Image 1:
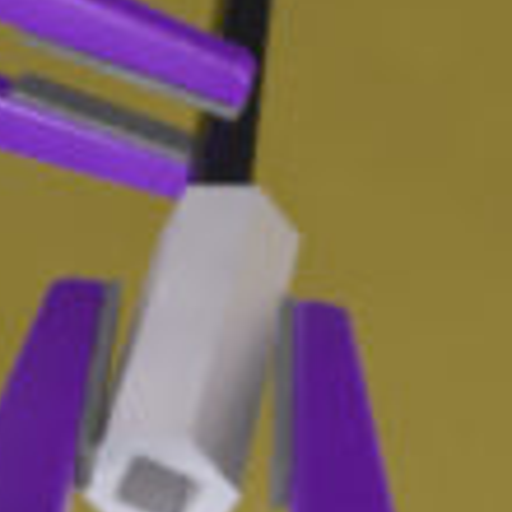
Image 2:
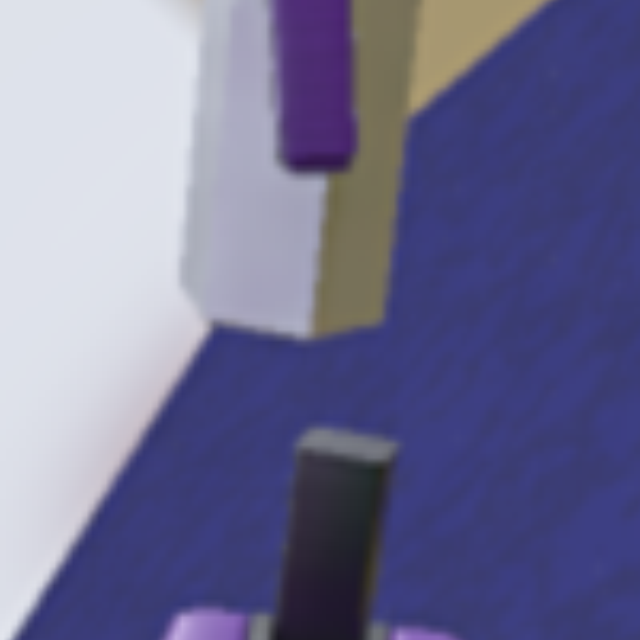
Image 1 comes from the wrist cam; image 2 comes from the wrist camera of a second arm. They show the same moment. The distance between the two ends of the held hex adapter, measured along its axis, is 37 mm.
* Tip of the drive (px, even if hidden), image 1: (214, 218)
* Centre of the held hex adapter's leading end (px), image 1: (230, 233)
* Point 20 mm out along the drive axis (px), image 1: (197, 346)
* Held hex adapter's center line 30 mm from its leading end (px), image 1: (172, 435)
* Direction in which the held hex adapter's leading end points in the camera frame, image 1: [0.20, -0.57, 0.80]
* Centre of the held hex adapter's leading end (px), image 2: (279, 306)
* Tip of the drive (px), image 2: (348, 444)
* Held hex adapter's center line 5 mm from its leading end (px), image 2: (286, 238)
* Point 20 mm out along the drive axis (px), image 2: (388, 165)
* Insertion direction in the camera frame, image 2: [-0.14, 0.96, 0.25]
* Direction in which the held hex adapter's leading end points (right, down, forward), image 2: [-0.11, 0.93, 0.35]
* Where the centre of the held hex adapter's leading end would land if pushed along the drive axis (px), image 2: (263, 427)
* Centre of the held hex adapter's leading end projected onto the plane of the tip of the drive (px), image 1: (236, 179)
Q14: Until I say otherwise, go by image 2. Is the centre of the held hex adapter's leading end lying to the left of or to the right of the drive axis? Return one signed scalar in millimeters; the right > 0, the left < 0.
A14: -6.2
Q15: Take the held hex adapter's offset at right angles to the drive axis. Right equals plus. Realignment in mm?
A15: 6.2 mm
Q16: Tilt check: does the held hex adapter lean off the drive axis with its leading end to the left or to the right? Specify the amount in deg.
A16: Right, 2°
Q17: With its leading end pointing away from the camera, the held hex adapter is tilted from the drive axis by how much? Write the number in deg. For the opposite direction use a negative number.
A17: 6
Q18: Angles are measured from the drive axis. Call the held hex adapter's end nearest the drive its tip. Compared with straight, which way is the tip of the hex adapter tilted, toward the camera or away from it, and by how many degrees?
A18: Away from the camera, 6°
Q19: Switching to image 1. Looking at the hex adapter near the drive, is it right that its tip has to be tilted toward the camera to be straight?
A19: Yes
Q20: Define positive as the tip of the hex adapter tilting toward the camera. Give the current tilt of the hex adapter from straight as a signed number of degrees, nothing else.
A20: -2
